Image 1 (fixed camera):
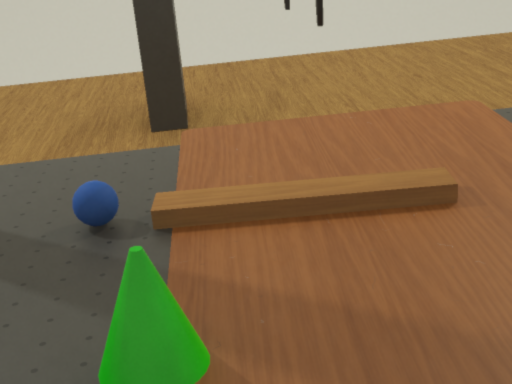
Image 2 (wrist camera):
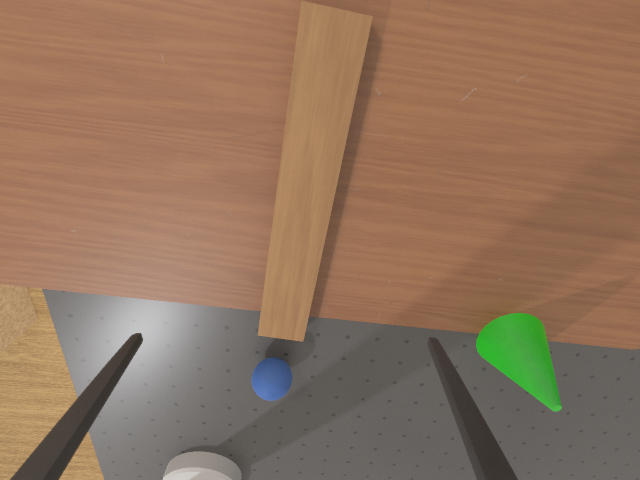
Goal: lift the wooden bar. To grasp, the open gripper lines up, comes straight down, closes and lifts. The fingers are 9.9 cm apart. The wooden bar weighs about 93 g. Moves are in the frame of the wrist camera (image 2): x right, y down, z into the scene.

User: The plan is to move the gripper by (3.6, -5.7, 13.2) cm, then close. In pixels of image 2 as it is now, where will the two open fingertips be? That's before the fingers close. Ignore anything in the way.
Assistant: (285, 208) and (421, 210)

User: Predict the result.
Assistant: A finger hits the wooden bar on the way in.

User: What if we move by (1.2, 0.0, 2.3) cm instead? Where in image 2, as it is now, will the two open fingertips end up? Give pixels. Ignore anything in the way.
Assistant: (199, 321) and (439, 324)

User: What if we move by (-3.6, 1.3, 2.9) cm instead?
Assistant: (93, 348) and (323, 351)

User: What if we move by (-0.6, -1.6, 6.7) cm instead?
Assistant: (195, 271) and (379, 274)
